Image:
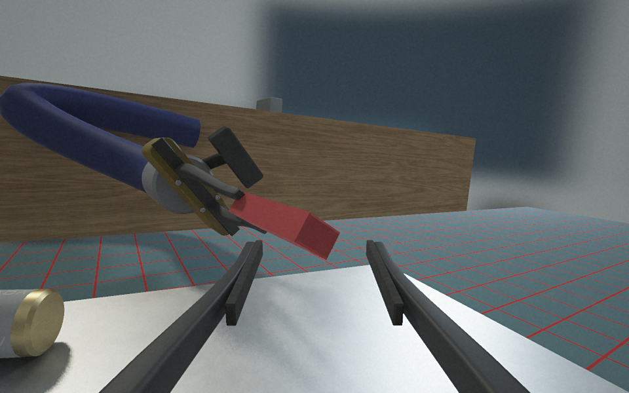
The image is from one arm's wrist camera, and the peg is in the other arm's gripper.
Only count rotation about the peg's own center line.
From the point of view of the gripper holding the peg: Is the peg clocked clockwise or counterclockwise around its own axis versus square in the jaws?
clockwise

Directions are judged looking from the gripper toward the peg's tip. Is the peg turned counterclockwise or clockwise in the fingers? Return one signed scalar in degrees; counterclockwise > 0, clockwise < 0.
-19

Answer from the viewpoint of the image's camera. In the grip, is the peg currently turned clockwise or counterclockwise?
counterclockwise

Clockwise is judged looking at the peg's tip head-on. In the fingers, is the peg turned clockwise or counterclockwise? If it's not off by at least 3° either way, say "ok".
counterclockwise

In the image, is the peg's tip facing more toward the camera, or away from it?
toward
